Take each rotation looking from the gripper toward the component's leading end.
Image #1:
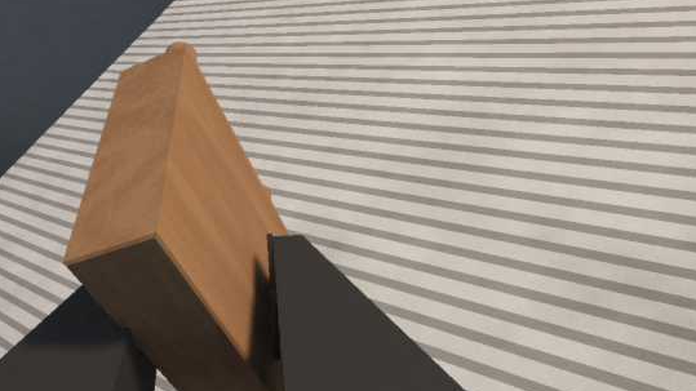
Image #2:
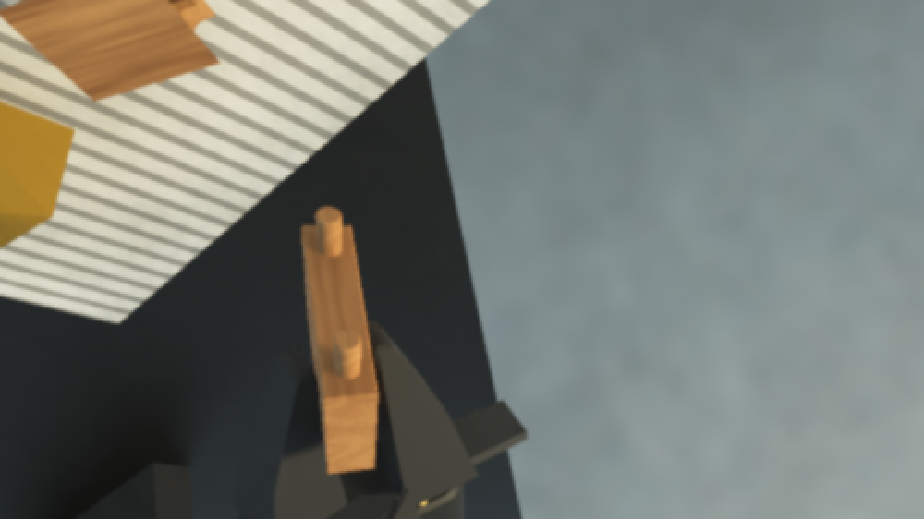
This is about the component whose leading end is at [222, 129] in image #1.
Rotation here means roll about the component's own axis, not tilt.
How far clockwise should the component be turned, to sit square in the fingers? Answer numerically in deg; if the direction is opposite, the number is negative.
+19.5
